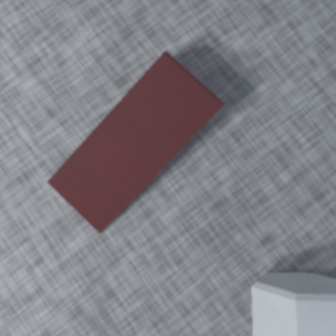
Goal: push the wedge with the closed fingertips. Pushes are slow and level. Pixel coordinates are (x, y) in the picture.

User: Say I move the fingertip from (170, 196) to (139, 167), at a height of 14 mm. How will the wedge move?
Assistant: It slides, and turns clockwise by about 15° (seen from above).
